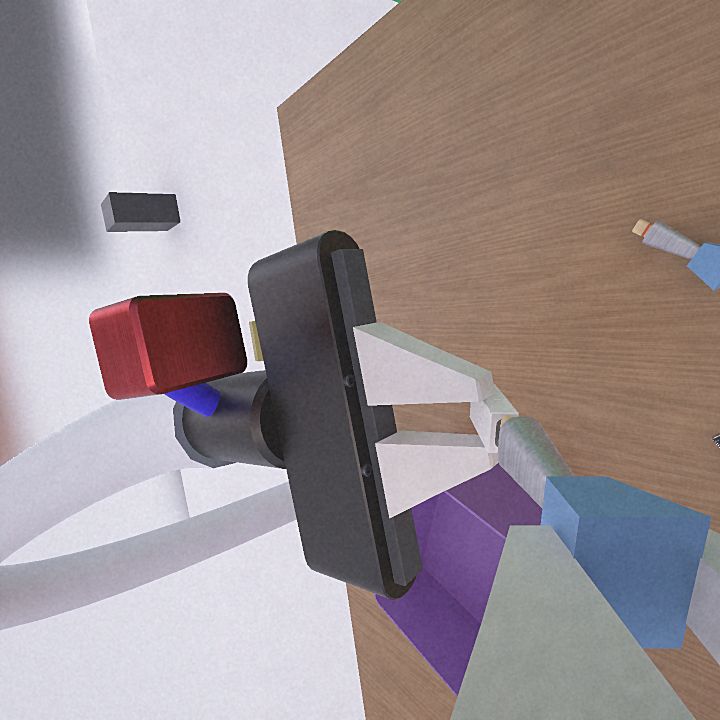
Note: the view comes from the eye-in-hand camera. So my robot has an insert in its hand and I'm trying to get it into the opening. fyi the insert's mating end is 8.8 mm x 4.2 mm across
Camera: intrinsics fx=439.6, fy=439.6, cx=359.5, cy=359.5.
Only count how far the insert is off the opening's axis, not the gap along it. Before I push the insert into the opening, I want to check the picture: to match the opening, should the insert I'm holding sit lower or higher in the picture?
lower

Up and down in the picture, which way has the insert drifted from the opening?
Up

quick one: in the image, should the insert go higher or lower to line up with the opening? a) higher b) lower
b

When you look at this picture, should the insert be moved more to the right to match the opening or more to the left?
left

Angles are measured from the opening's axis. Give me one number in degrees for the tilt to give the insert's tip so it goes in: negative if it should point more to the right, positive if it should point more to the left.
-3°

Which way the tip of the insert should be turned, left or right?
It should be turned to the right.
